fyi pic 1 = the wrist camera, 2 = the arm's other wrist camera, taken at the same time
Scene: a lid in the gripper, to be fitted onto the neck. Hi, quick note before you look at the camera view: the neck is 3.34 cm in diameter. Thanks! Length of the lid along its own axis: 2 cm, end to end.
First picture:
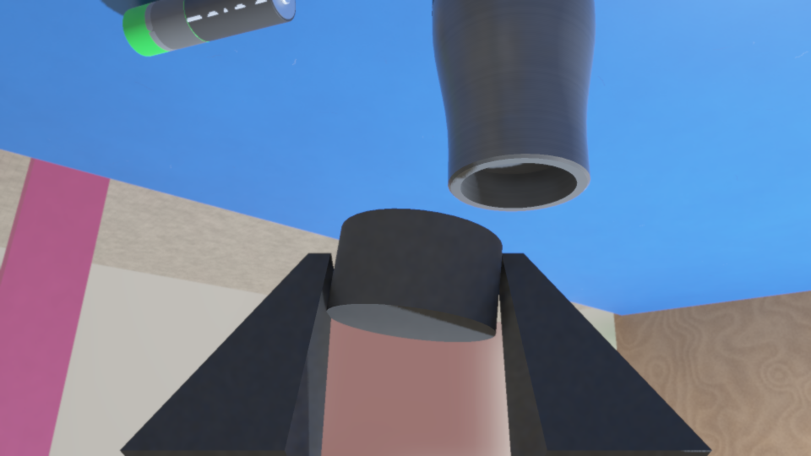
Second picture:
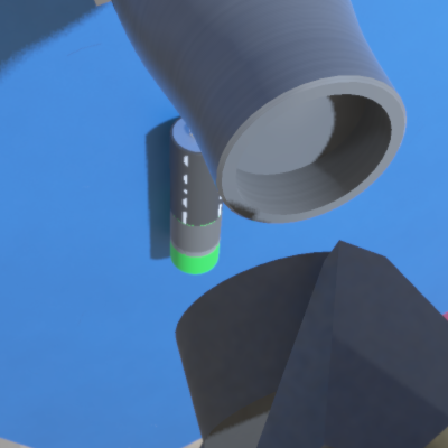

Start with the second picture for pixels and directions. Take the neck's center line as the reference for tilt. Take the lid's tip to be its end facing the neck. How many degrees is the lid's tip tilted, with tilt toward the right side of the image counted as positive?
4.5°
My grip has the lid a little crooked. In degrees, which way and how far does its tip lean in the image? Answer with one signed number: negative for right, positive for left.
-4.5°
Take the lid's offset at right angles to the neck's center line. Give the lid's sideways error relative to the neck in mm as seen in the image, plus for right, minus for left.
-16.3 mm
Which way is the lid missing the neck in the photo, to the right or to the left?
It's missing it to the left.
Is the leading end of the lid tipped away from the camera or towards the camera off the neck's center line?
Towards
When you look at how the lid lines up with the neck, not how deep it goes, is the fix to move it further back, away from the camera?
No
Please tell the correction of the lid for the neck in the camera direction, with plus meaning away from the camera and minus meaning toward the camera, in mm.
-15.8 mm
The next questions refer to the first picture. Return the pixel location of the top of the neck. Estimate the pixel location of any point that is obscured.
x=517, y=187
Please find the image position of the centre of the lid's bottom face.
x=421, y=239
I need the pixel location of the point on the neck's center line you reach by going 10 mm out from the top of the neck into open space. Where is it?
x=519, y=227
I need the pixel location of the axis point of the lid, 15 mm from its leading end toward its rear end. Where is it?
x=413, y=303
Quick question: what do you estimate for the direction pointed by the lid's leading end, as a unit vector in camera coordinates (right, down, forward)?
[0.12, -0.93, 0.35]
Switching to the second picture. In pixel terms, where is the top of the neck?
x=315, y=159
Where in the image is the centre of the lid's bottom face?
x=279, y=309
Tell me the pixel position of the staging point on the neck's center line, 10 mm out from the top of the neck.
x=338, y=204
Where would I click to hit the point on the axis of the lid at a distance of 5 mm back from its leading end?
x=287, y=334
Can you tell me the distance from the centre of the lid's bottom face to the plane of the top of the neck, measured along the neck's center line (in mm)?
13.9 mm
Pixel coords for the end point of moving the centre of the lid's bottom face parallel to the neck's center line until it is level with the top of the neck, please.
x=252, y=247
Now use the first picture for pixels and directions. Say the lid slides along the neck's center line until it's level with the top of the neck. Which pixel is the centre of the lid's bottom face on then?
x=422, y=183
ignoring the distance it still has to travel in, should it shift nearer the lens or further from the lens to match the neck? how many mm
further from the lens, 3.2 mm
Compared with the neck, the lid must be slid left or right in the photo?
Right
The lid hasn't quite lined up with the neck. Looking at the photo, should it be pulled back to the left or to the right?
It should be pulled back to the right.
